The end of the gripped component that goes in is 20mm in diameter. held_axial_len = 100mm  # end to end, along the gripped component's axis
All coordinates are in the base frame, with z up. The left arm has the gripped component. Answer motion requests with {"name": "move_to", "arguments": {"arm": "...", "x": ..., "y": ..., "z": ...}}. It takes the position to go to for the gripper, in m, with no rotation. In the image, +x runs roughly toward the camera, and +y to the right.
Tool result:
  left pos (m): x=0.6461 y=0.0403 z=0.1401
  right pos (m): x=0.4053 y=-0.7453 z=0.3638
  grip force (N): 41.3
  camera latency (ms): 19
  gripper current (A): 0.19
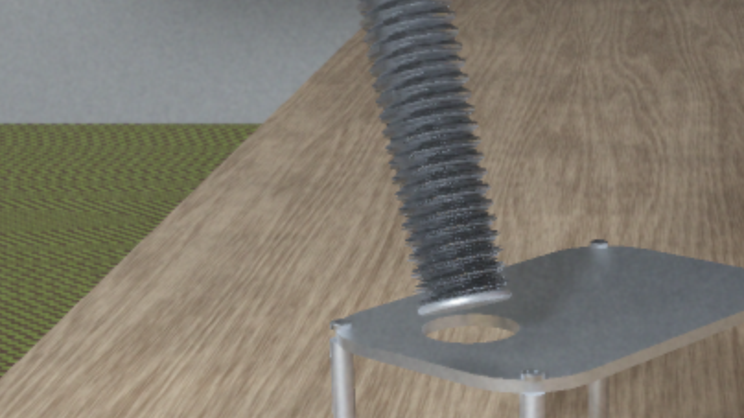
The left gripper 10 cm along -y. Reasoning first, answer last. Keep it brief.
Now at x=0.6461 y=0.0403 z=0.1401
Move by x=0.0000 y=-0.1000 z=0.0000
x: 0.6461 + 0.0000 = 0.6461
y: 0.0403 - 0.1000 = -0.0597
z: 0.1401 + 0.0000 = 0.1401
Answer: {"name": "move_to", "arguments": {"arm": "left", "x": 0.6461, "y": -0.0597, "z": 0.1401}}
